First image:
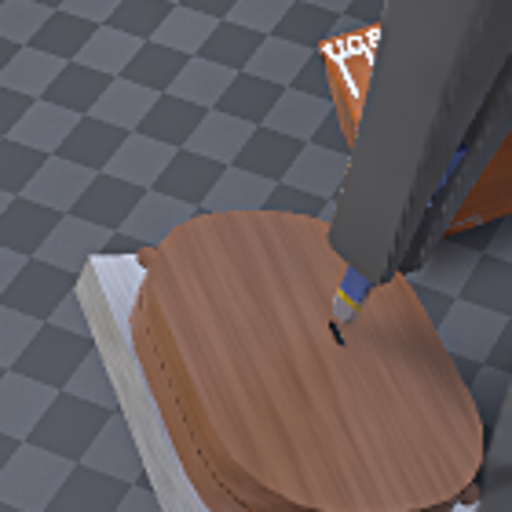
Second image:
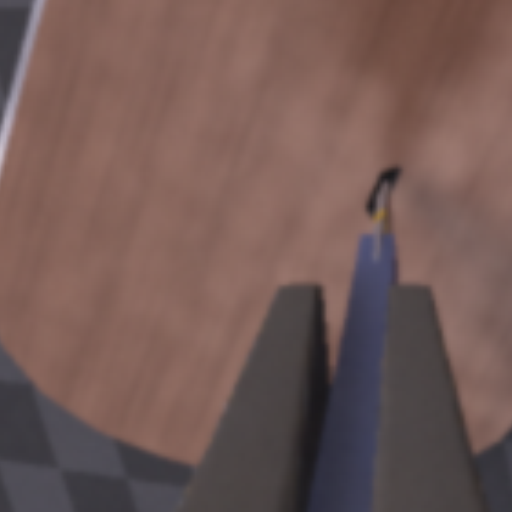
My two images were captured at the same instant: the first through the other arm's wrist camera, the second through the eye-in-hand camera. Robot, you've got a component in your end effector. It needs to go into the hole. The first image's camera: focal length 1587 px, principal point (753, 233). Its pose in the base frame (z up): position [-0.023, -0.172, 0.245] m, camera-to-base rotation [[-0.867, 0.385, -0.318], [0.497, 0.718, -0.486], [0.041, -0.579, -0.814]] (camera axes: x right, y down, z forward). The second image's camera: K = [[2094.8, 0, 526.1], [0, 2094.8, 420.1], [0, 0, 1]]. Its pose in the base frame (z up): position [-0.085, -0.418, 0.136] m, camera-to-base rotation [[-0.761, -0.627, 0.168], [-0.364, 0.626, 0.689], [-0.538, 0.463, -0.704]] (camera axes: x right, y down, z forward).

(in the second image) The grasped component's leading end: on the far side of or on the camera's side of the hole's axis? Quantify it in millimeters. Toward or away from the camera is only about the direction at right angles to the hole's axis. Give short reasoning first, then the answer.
The second image: tip at (387, 198), hole at (381, 192)
The first image: tip at (338, 317), hole at (336, 334)
Let g be the gap along the axis, d the offset away from the second image's camera, and s the offset to the right in the second image
s ≈ 0.5 mm
In the second image it looks 0.4 mm out along the axis: 0.66 g + 0.75 d = 0.4
In the first image it looks 2.4 mm out along the axis: 0.75 g - 0.37 d + 0.55 s = 2.4
Solving: g = 2.2 mm, d = -1.4 mm
So: 1.4 mm to the camera's side
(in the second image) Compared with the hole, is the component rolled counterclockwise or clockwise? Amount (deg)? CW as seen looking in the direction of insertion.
24 degrees counterclockwise
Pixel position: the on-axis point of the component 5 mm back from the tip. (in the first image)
(350, 296)
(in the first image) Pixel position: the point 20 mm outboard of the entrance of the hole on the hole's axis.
(385, 248)
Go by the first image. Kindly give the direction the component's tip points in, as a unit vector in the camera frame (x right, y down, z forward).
[-0.51, 0.70, 0.51]
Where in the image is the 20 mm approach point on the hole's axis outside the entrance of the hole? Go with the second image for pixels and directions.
(357, 387)
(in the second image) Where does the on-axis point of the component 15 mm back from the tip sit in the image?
(369, 343)
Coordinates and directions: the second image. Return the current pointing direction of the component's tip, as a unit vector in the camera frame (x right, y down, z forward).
[0.03, -0.73, 0.68]
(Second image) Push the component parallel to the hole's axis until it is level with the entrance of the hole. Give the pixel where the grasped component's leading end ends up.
(389, 178)
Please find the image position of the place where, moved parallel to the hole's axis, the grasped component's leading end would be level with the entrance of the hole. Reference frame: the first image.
(333, 326)
